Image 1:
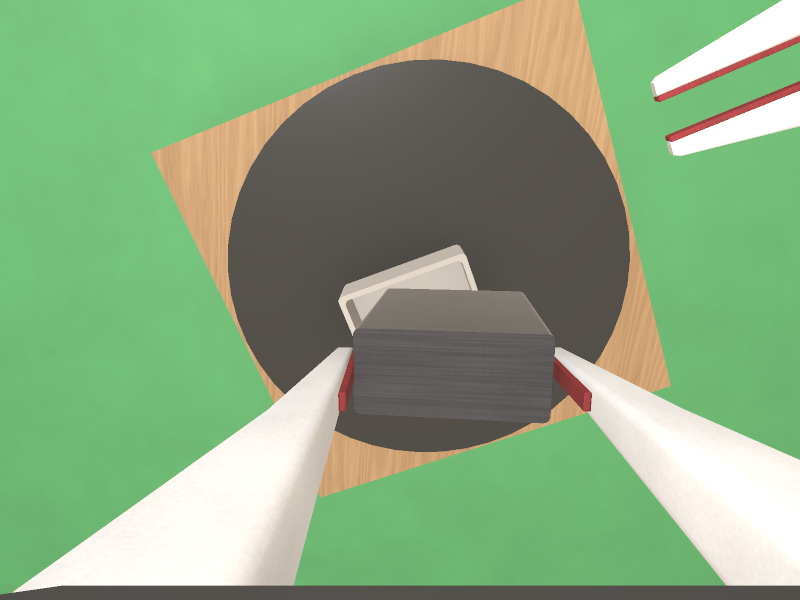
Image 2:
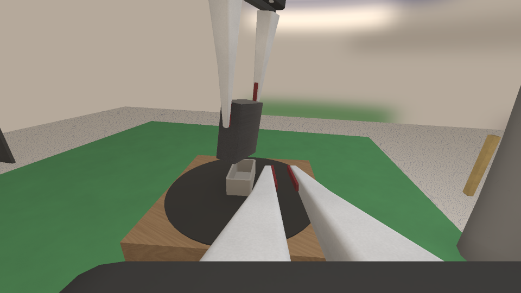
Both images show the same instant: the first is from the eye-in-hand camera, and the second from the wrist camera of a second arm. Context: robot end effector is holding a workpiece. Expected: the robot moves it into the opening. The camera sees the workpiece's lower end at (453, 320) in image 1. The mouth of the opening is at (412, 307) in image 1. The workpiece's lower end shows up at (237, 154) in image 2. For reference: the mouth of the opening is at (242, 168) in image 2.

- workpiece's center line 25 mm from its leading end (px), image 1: (452, 336)
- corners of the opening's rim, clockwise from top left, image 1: (344, 301), (461, 259), (479, 312), (365, 352)
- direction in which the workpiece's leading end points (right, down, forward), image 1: [0.11, -0.19, 0.97]
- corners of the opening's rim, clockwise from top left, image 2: (236, 159), (253, 160), (249, 179), (227, 178)
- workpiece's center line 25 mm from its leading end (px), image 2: (239, 136)
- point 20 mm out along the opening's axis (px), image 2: (241, 155)
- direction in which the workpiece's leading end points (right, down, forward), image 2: [-0.15, 0.94, 0.30]
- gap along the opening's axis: 28.0 mm
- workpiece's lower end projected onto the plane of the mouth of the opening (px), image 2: (237, 173)
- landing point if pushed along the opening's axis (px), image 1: (447, 301)

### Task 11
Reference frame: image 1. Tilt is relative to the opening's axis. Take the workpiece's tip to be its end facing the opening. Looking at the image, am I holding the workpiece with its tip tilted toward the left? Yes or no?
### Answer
No

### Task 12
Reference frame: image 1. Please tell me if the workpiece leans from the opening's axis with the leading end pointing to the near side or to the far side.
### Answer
far side

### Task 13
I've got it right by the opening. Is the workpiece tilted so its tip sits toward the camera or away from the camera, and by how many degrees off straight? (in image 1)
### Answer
Tip away from the camera, 6°

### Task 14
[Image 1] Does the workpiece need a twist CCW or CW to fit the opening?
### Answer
It needs a 20° twist CCW.

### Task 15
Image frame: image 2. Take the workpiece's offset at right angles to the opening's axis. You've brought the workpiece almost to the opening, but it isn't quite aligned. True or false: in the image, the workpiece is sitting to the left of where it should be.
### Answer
True

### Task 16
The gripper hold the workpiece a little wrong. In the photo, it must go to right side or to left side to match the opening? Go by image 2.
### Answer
Right side
